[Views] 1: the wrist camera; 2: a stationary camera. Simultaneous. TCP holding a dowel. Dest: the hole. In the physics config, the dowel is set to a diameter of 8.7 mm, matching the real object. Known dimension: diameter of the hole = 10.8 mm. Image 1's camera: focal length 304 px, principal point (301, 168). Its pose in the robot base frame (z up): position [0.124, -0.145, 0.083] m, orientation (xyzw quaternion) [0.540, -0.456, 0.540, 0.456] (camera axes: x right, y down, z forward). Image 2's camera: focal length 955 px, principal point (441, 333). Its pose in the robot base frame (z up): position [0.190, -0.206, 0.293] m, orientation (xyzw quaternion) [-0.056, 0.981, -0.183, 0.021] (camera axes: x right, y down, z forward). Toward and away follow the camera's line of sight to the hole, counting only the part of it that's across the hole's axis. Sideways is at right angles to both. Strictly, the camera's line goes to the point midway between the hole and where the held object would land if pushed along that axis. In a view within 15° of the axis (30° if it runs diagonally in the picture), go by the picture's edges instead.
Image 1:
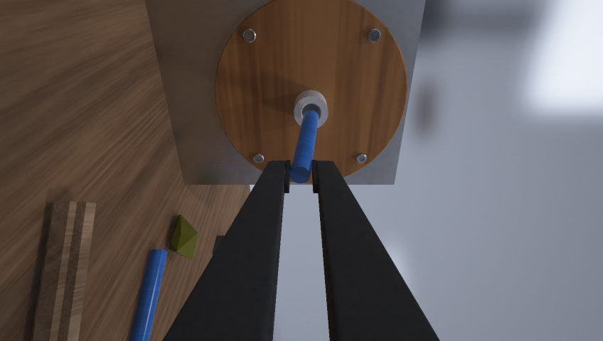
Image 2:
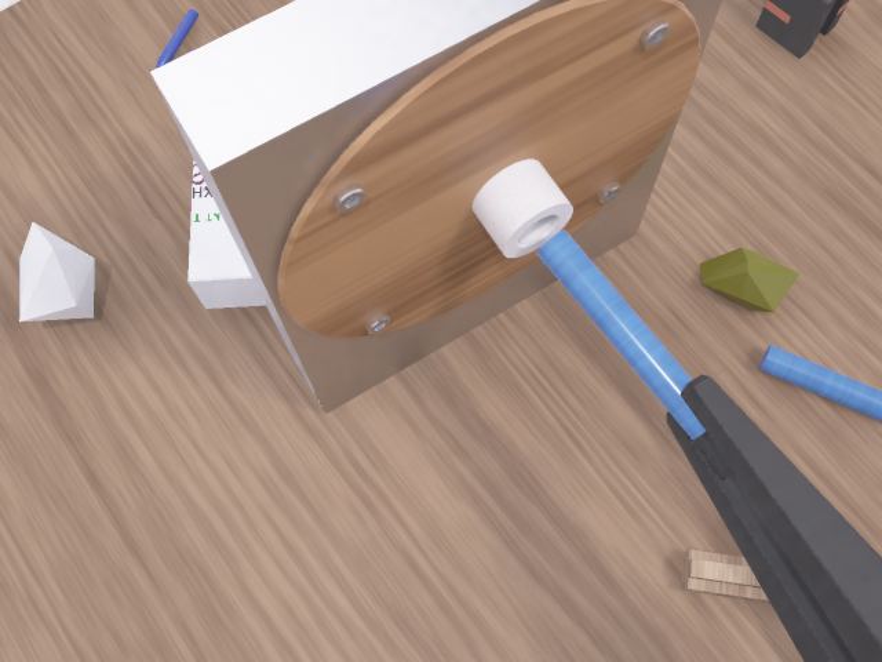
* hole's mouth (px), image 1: (311, 113)
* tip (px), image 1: (310, 117)
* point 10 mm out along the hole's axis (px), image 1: (311, 118)
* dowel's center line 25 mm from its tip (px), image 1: (306, 138)
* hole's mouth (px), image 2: (538, 231)
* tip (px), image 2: (551, 242)
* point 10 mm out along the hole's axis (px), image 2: (561, 263)
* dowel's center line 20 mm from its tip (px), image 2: (605, 306)
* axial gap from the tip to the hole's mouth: 4 mm
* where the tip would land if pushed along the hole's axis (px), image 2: (542, 229)
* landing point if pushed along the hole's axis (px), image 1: (310, 114)
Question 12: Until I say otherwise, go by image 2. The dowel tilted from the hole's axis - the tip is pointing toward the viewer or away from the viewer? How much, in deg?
toward, 8°
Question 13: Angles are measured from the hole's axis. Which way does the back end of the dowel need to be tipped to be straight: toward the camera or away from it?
The back end needs to be tipped toward the camera.
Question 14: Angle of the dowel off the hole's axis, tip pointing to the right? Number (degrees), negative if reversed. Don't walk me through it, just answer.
-4
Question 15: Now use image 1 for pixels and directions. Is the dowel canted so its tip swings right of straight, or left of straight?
Right
